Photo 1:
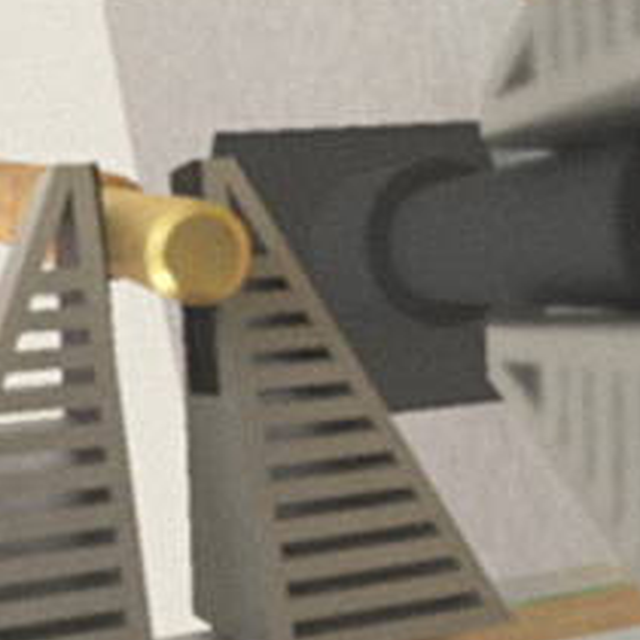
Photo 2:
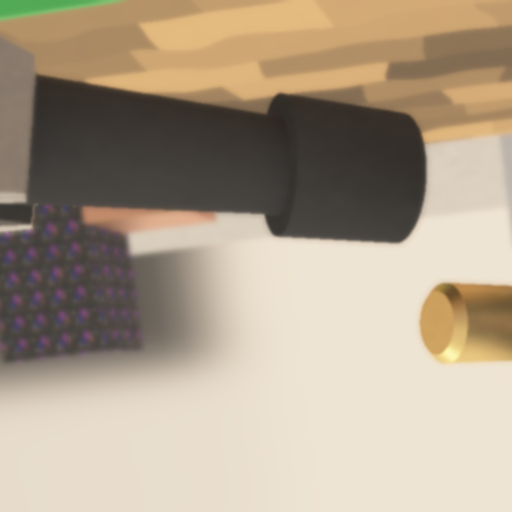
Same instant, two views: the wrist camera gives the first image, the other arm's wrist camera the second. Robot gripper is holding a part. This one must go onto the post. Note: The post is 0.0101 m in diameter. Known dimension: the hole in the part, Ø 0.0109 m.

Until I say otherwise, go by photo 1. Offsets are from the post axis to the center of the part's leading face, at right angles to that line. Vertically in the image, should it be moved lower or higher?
Lower
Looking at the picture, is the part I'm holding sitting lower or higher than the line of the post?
higher
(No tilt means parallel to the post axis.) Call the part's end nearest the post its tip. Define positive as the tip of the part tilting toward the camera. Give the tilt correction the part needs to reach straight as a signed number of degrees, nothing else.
2
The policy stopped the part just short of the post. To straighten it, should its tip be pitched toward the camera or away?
Its tip should be pitched toward the camera.
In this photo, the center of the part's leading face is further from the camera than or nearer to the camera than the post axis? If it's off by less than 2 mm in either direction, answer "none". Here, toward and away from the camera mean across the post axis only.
Further
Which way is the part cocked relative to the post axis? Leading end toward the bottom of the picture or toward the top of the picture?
Down
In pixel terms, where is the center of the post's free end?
(202, 254)
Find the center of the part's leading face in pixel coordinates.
(383, 249)
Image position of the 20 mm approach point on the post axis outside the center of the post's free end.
(266, 271)
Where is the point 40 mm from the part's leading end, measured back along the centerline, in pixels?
(586, 228)
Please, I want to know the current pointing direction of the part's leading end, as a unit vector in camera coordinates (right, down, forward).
[-0.42, -0.02, 0.91]
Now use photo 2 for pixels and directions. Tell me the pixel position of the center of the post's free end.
(435, 323)
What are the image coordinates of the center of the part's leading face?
(400, 179)
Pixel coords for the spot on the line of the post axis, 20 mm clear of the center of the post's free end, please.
(275, 322)
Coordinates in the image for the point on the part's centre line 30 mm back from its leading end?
(111, 148)
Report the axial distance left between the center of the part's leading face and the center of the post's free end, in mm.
4 mm
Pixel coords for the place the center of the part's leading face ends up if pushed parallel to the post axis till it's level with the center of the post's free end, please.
(430, 184)
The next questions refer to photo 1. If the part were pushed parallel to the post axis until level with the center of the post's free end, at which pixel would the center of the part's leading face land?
(367, 246)
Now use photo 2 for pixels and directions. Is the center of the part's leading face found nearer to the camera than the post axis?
No
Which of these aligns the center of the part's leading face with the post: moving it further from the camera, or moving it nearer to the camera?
Nearer
